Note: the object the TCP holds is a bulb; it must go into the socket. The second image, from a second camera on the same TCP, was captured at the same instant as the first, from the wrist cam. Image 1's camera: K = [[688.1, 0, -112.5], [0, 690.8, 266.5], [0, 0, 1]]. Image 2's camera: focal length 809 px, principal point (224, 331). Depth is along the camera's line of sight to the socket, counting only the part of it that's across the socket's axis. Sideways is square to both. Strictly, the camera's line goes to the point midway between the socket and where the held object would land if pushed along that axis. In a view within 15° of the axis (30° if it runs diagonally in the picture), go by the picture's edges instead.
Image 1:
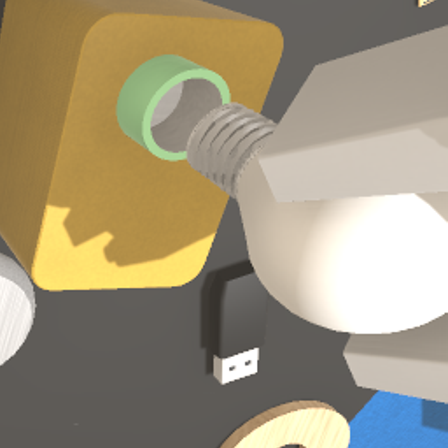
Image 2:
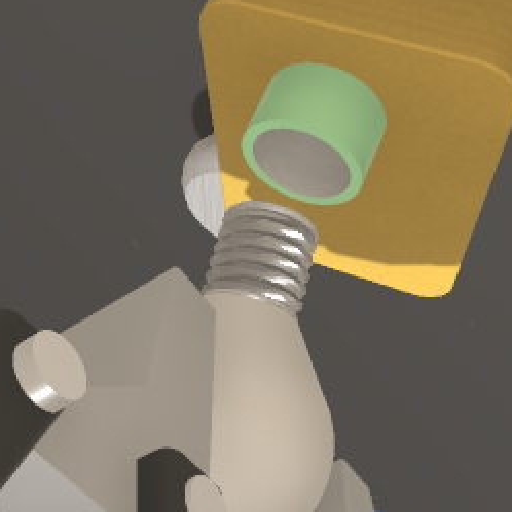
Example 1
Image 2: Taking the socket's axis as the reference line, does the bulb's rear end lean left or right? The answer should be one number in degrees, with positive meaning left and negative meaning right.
-8.9
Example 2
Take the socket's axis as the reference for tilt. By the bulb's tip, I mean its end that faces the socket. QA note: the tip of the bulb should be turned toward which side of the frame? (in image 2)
Right
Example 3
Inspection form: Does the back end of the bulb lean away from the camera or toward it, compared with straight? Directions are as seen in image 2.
The back end leans 3.4° away from the camera.
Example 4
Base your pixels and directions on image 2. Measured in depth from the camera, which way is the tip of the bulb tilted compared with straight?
Toward the camera
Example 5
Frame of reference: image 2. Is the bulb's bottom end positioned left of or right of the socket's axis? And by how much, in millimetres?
0.2 mm left
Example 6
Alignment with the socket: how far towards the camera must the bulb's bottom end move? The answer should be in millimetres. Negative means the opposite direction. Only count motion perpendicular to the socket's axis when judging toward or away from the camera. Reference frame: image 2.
+0.3
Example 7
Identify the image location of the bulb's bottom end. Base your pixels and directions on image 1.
(216, 136)
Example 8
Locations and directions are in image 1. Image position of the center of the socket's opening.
(186, 116)
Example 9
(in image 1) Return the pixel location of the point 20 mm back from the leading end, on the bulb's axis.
(316, 201)
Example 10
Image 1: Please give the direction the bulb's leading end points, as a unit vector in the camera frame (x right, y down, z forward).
[-0.32, -0.58, 0.75]
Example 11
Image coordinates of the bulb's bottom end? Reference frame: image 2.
(271, 223)
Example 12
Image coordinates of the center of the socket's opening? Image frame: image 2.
(300, 164)
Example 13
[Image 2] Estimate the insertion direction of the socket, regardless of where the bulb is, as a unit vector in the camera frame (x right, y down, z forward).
[0.39, -0.85, 0.36]
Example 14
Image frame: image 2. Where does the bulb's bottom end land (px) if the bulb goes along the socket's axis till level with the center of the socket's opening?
(298, 165)
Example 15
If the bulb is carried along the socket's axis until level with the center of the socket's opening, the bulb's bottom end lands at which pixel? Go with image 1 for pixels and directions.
(184, 117)
